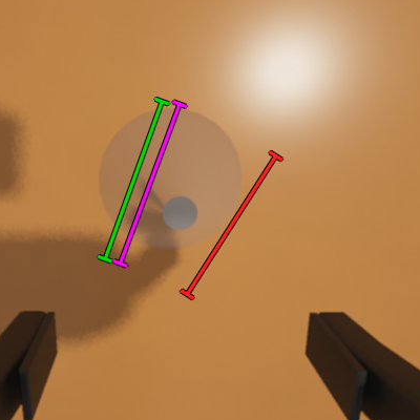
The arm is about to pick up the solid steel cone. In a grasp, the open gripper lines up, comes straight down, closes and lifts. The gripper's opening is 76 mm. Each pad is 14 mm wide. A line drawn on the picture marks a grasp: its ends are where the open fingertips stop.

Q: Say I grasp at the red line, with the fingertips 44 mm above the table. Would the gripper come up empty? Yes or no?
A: Yes
